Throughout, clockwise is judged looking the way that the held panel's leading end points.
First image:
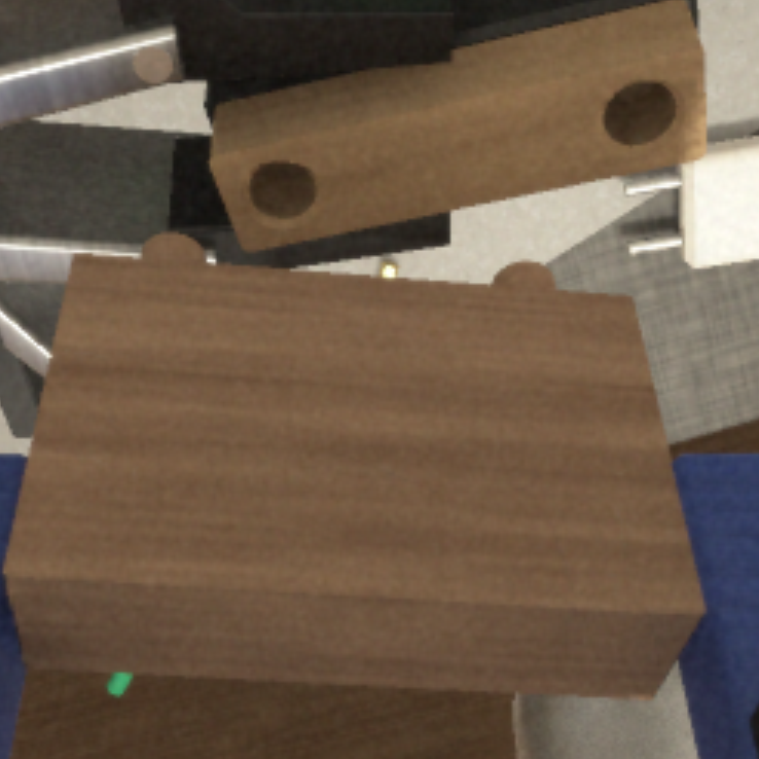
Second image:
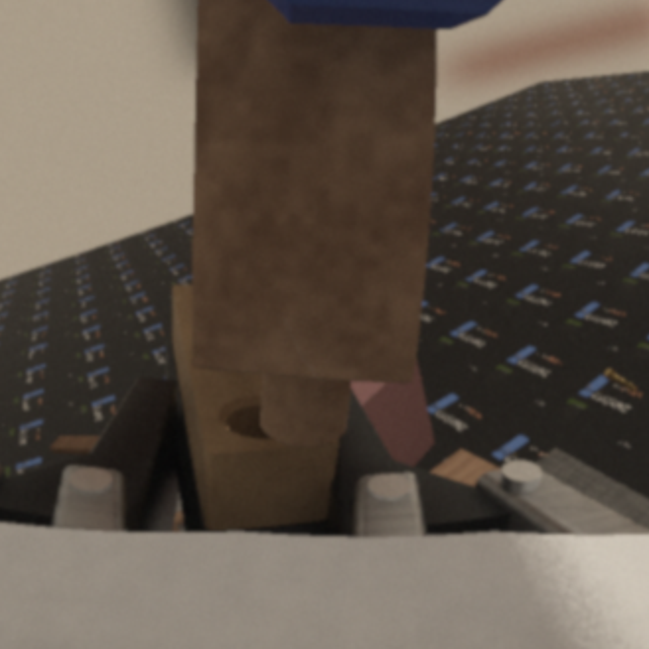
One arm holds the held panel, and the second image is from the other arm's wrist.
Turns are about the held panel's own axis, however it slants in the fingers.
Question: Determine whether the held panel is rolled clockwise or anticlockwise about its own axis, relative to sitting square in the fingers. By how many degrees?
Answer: 6° clockwise
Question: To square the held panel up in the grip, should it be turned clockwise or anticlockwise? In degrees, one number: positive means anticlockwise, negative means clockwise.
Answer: 6
